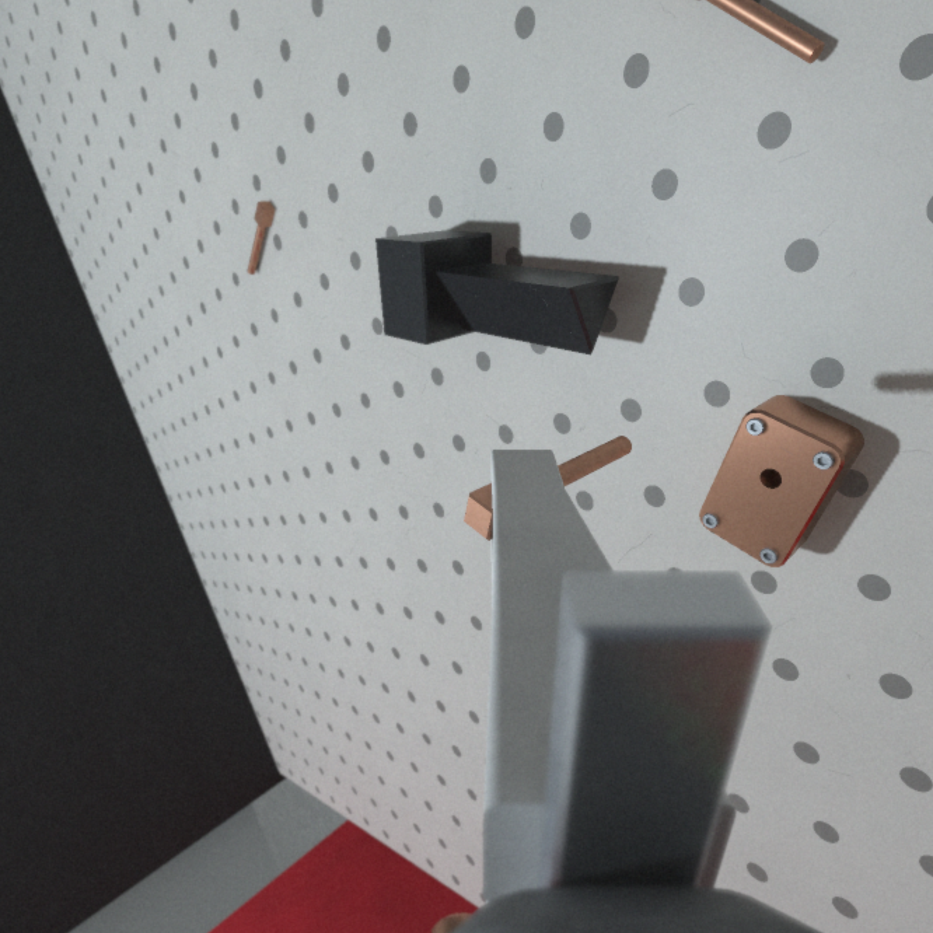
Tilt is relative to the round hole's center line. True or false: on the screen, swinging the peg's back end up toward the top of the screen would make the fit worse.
True
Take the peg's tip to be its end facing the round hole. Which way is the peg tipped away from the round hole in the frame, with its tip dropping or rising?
dropping
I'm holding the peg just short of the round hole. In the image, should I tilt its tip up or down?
Up
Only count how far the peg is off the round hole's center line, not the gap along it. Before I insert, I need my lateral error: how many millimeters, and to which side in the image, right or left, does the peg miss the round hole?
21 mm, left
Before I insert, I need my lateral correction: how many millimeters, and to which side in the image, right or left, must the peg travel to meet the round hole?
21 mm, right
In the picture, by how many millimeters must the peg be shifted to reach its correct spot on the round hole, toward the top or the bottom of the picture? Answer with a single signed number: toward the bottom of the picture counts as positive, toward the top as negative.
+25 mm
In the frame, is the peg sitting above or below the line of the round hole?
Above
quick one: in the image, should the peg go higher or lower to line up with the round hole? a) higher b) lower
b
